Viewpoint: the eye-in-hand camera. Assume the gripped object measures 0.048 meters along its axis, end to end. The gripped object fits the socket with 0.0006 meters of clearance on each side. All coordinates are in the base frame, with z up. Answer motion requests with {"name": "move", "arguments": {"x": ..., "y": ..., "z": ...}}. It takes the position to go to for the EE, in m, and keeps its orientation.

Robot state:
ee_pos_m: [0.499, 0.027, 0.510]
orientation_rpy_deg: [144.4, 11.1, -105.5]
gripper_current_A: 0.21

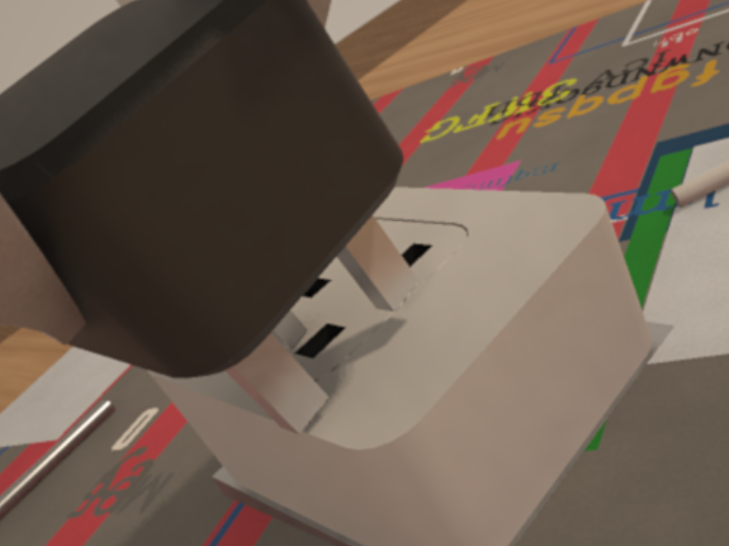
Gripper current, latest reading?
0.21 A

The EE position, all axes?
[0.499, 0.027, 0.510]

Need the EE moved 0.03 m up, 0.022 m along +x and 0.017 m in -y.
{"name": "move", "arguments": {"x": 0.521, "y": 0.010, "z": 0.540}}
